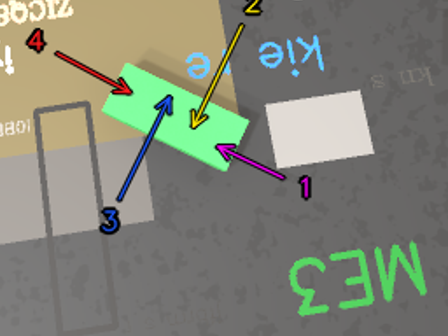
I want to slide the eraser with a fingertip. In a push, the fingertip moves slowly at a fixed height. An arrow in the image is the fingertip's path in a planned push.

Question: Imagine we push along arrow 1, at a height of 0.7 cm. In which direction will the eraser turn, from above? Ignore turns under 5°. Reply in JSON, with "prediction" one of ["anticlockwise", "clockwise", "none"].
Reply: {"prediction": "none"}
